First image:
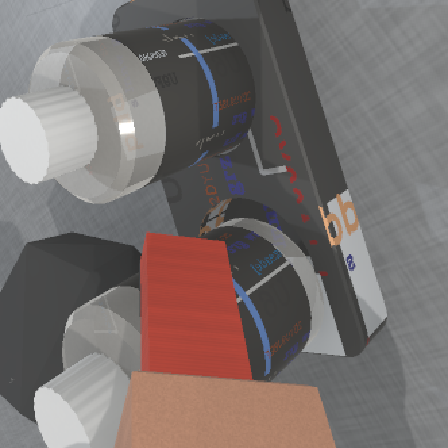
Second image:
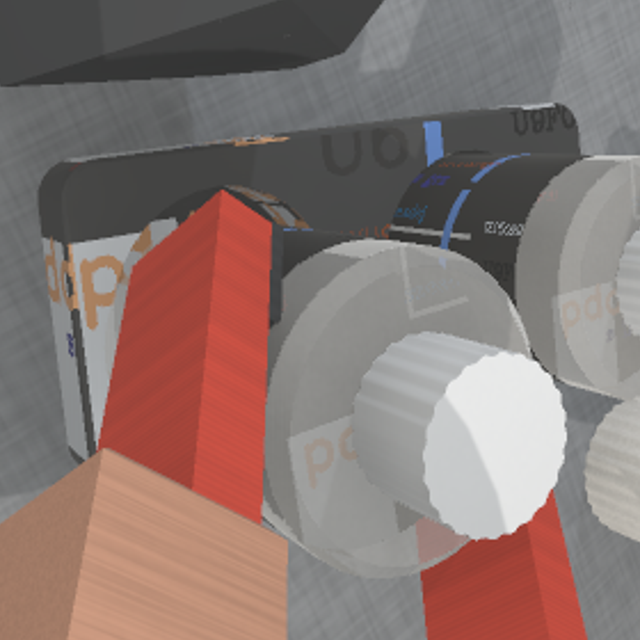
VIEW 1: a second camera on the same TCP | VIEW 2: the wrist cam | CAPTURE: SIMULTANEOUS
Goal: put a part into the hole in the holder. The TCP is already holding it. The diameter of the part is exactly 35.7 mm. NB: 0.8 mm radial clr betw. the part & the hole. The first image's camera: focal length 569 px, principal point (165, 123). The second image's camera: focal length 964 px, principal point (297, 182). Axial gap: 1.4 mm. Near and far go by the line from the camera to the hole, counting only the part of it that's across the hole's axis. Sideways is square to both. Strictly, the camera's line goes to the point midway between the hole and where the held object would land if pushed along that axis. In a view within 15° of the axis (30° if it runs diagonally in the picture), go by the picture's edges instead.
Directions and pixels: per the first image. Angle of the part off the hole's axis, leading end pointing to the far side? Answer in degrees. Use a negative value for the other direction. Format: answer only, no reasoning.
0

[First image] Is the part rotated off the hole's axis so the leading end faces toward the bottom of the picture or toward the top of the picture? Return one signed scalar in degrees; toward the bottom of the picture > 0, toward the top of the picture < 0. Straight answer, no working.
0

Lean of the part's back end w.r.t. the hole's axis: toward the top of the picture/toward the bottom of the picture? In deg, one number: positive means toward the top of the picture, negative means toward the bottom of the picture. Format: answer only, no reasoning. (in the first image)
0

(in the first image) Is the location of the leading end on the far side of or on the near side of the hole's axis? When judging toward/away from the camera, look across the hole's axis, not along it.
Near side

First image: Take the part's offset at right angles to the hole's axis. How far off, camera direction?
2 mm too close to the camera.
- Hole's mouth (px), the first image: (252, 265)
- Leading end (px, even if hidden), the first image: (264, 281)
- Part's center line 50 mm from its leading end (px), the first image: (122, 388)
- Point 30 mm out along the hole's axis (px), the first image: (177, 318)
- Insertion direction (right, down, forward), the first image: [0.68, -0.23, 0.69]
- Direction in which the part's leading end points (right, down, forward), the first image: [0.68, -0.23, 0.69]
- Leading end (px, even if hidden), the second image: (213, 333)
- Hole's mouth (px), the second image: (228, 305)
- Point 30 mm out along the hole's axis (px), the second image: (329, 337)
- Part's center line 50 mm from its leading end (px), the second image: (406, 409)
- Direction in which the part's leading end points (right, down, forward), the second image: [-0.49, -0.03, 0.87]
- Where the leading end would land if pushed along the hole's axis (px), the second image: (209, 331)
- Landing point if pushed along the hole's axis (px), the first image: (267, 278)
